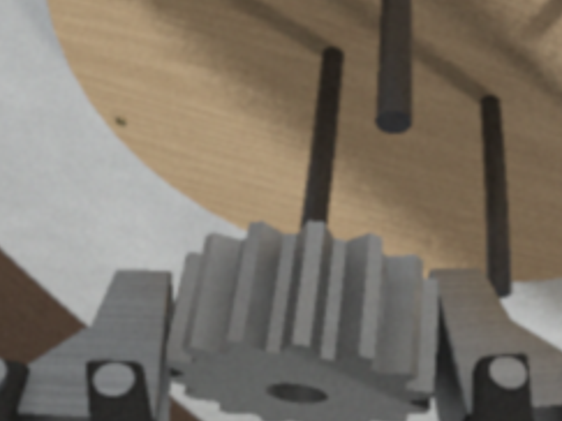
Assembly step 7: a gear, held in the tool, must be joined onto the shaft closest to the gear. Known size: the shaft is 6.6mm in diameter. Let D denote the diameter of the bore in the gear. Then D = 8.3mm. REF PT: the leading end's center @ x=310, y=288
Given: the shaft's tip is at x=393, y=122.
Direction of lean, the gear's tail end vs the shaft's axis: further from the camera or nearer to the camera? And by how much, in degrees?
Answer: 0.0 degrees

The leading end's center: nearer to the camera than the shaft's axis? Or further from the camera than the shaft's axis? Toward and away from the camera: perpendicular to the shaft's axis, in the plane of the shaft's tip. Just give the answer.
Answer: nearer

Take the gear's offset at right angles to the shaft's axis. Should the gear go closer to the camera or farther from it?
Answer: Farther

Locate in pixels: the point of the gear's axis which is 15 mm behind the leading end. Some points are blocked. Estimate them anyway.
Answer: x=296, y=390

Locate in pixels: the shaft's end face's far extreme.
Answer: x=392, y=134

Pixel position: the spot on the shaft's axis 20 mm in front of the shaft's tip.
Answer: x=389, y=219

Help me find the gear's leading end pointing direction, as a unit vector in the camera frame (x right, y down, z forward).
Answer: [0.17, -0.81, 0.56]

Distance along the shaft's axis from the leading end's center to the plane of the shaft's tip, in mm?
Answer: 37.3 mm

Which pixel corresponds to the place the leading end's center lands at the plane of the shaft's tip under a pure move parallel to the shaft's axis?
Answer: x=333, y=86
